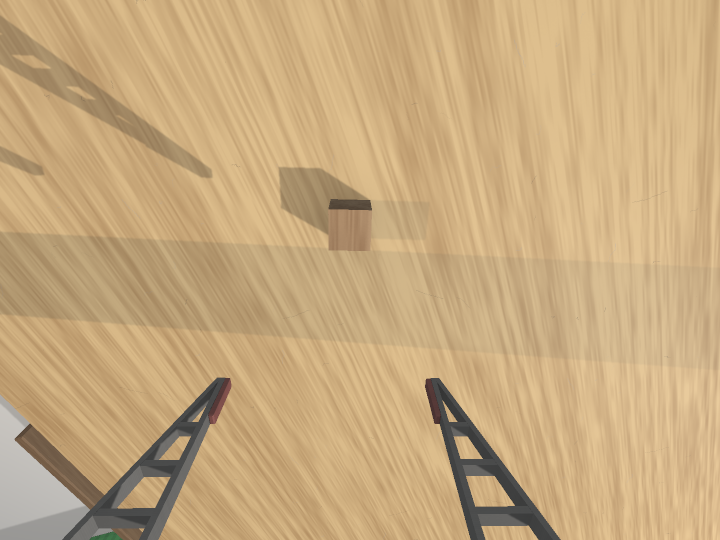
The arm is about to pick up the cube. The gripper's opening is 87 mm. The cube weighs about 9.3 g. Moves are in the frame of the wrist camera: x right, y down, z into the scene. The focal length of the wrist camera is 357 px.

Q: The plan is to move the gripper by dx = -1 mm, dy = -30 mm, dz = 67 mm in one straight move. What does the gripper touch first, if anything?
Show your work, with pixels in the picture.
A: Path of the gripper's tip: (328, 382) to (336, 301)
Height above the table: 98 mm to 24 mm
Nothing is in the way.
Answer: Nothing

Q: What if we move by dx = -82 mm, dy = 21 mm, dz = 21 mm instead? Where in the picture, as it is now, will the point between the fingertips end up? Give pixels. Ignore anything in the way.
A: (171, 411)

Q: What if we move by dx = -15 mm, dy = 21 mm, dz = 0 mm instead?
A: (294, 428)
